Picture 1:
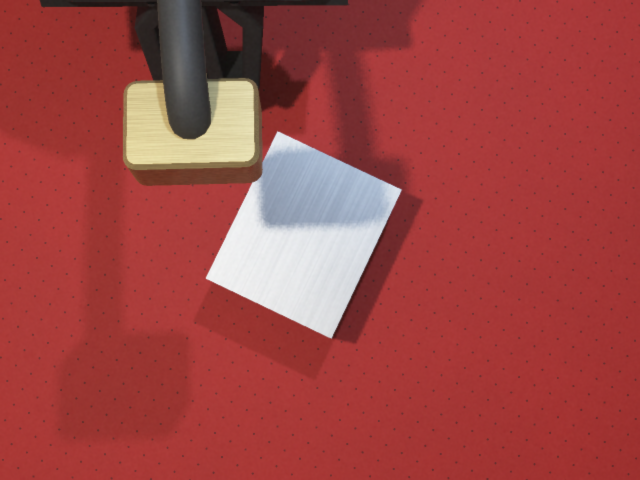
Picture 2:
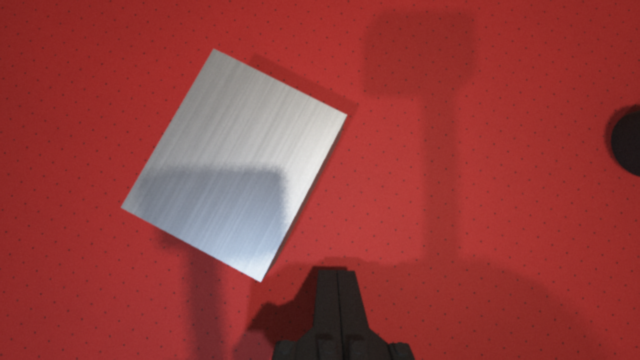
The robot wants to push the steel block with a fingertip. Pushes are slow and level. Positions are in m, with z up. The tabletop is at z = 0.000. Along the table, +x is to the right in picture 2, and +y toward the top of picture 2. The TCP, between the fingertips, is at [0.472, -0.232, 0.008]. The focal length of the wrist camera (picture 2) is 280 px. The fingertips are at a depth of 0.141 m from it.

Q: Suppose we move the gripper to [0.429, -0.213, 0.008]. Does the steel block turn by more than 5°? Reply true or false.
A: true

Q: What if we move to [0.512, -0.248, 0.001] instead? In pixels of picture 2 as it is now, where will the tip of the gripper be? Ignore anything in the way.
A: [412, 311]

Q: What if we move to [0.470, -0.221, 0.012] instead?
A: [333, 263]
